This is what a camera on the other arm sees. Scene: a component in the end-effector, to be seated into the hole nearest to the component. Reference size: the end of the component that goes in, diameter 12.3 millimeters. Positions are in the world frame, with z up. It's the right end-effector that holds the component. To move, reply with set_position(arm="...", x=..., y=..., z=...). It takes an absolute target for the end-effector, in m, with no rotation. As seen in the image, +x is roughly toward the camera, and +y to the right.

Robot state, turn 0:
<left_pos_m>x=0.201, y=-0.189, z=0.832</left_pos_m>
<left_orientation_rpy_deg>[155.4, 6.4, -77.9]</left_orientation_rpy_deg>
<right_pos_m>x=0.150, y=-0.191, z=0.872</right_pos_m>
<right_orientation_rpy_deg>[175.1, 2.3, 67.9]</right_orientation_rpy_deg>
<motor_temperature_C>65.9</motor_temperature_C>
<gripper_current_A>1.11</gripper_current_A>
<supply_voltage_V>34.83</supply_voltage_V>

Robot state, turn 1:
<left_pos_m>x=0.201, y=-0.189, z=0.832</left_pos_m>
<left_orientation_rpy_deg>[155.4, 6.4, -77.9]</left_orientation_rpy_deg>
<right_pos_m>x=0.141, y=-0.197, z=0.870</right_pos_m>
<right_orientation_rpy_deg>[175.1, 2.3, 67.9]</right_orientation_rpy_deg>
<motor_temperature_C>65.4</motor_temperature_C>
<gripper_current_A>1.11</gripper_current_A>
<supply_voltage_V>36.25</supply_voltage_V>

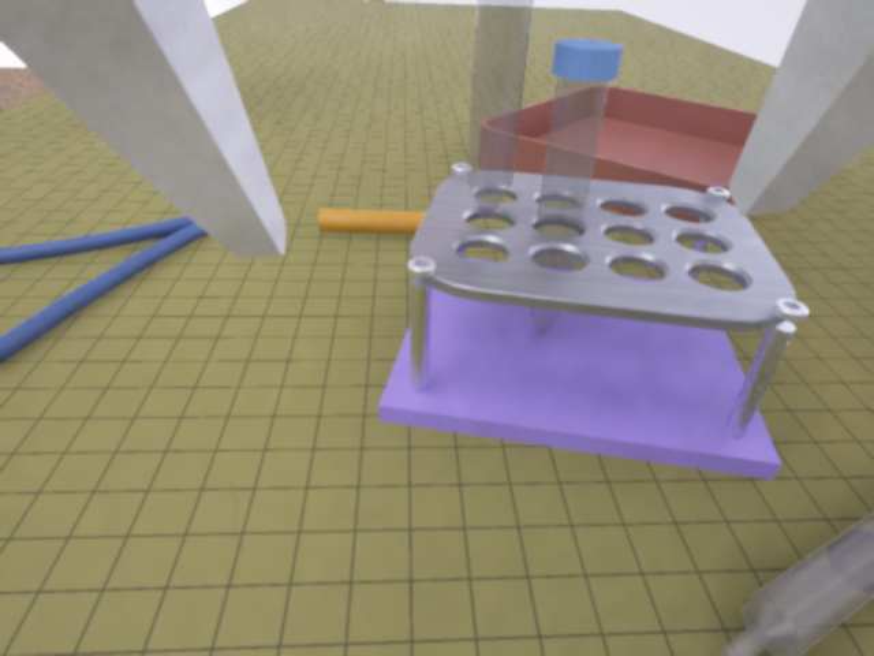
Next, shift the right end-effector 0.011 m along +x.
set_position(arm="right", x=0.152, y=-0.197, z=0.870)
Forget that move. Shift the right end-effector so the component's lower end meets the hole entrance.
set_position(arm="right", x=0.141, y=-0.196, z=0.870)
